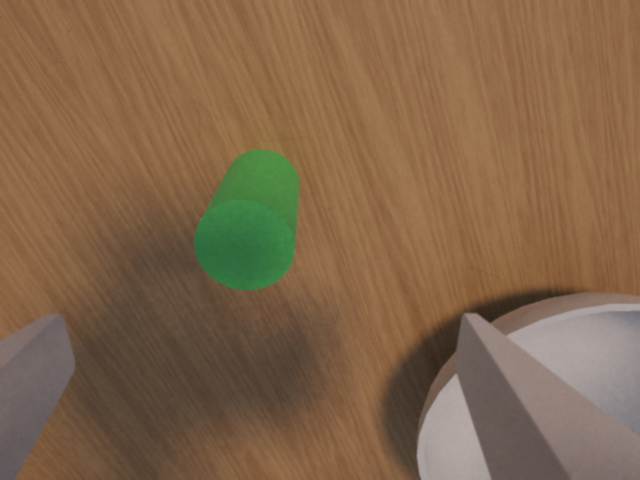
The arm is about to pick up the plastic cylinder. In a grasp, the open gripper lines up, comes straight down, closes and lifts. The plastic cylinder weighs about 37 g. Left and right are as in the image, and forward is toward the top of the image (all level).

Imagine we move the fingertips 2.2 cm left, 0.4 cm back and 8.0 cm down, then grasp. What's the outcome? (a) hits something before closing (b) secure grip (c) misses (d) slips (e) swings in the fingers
b

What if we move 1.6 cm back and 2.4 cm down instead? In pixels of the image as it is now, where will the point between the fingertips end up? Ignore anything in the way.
[275, 333]

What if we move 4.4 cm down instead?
[277, 247]
